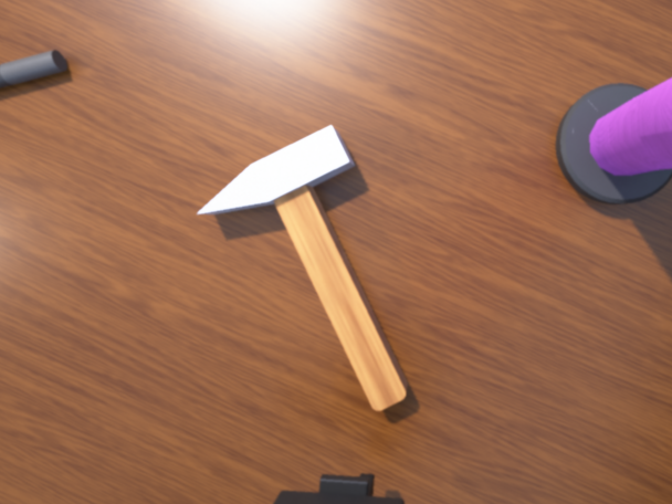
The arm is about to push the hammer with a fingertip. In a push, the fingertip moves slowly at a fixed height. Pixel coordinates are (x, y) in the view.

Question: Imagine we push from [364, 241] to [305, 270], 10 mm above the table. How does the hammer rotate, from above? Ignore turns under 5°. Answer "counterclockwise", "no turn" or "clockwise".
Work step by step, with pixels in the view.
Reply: In the view, it goes mostly left.
The center of mass is at [293, 184].
The push's line passes below the center of mass.
Pushing left, below the center of mass, turns it clockwise.
Answer: clockwise
